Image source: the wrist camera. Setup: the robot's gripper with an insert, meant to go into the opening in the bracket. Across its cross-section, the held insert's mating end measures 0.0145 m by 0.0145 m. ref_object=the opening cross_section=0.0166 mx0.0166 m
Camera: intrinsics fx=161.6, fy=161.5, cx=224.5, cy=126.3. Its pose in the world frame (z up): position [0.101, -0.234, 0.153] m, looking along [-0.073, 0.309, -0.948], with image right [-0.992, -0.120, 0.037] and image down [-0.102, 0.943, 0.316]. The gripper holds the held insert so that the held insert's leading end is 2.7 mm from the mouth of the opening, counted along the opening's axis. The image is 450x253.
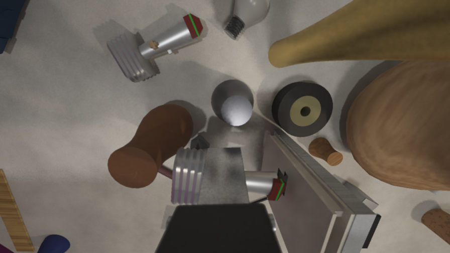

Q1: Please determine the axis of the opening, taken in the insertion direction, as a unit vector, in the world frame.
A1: [-1.00, -0.07, 0.00]

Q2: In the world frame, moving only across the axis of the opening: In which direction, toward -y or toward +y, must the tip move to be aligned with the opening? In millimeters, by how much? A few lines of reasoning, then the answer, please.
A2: Move toward the bottom of the picture ≈ -3.5 mm, along [-0.06, 0.80, 0.60]
Move away from the viewer ≈ 8.4 mm, along [-0.04, 0.60, -0.80]
y: -3.5 × 0.8 + 8.4 × 0.6 = 2.2 mm
Answer: 2.2 mm +y

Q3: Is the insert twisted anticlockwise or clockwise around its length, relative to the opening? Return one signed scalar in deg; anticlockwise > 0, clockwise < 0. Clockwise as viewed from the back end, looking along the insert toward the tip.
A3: -6

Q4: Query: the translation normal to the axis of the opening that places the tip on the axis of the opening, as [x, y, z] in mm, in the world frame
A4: [-0.2, 2.2, -8.9]

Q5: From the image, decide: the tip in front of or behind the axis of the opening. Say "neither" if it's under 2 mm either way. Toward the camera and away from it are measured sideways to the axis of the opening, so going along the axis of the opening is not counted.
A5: In front

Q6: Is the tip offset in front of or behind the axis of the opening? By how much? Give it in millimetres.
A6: 8.4 mm in front

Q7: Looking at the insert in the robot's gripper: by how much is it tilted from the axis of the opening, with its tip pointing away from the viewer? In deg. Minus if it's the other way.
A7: 7

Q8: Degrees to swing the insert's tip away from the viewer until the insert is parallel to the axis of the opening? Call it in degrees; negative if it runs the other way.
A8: -7

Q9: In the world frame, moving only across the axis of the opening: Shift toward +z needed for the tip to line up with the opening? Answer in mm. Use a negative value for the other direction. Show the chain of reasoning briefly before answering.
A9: Move toward the bottom of the picture ≈ -3.5 mm, along [-0.06, 0.80, 0.60]
Move away from the viewer ≈ 8.4 mm, along [-0.04, 0.60, -0.80]
z: -3.5 × 0.6 + 8.4 × -0.8 = -8.8 mm
Answer: -8.8
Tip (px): (282, 184)
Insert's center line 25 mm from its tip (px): (246, 181)
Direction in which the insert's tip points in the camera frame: [0.98, 0.13, 0.14]
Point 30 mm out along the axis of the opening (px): (240, 178)
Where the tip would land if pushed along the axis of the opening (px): (286, 184)
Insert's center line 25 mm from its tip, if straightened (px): (245, 183)
